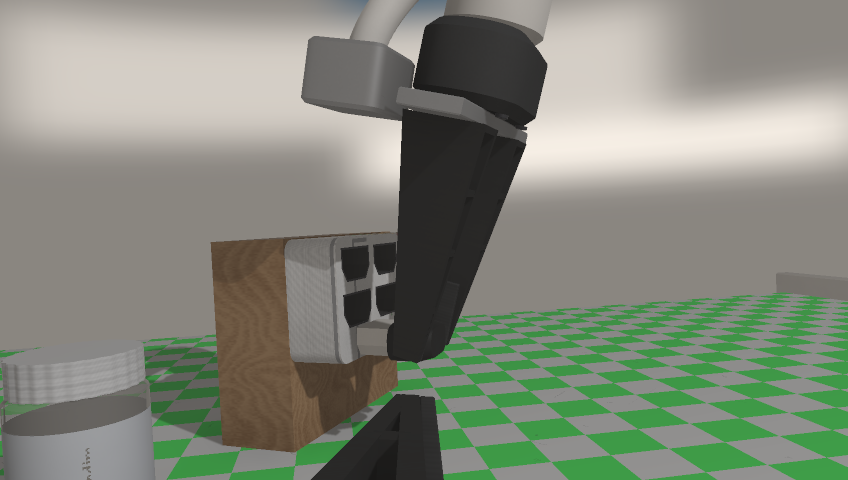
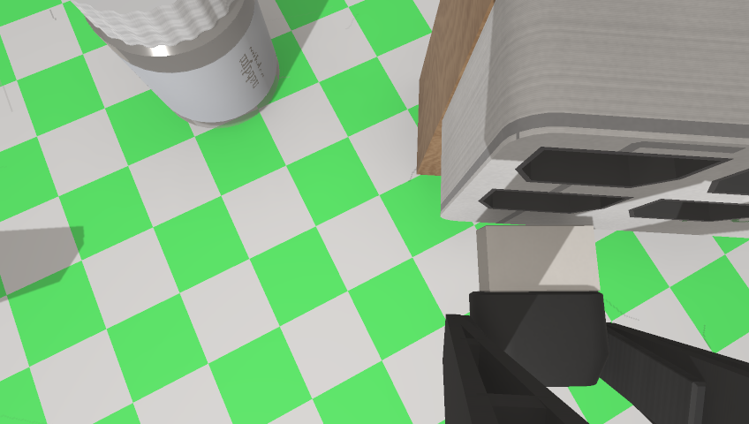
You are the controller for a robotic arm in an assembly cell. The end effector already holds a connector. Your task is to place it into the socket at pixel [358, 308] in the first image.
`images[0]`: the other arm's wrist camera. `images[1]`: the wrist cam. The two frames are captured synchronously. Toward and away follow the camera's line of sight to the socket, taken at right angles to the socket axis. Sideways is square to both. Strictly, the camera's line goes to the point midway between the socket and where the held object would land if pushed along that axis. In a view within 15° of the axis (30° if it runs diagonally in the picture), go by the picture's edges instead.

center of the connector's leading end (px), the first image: [367, 336]
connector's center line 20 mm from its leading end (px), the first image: [410, 338]
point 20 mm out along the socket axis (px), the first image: [399, 308]
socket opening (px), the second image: [545, 202]
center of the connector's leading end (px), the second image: [527, 228]
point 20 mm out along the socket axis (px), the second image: [549, 304]
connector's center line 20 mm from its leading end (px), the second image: [535, 318]
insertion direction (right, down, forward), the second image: [0.05, -0.97, 0.22]
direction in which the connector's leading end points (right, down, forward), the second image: [-0.01, -0.98, 0.19]
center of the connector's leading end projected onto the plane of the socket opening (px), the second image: [527, 216]
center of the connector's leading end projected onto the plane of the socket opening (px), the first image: [361, 336]
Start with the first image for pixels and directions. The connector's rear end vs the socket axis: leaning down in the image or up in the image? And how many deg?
2° down
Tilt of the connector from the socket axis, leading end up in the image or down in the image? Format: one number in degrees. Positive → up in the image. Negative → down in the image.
+2
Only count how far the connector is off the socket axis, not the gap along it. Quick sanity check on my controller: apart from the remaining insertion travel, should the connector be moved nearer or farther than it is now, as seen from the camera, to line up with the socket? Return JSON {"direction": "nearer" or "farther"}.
{"direction": "nearer"}
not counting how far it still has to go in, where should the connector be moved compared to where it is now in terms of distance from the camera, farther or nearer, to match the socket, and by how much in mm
nearer, 4 mm
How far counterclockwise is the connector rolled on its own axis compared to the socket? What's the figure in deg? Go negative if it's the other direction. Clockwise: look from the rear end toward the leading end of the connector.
0
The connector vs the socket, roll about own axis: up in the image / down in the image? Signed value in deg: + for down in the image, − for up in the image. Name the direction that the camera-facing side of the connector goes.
0
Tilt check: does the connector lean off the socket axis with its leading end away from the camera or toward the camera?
toward
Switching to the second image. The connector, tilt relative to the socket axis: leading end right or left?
left
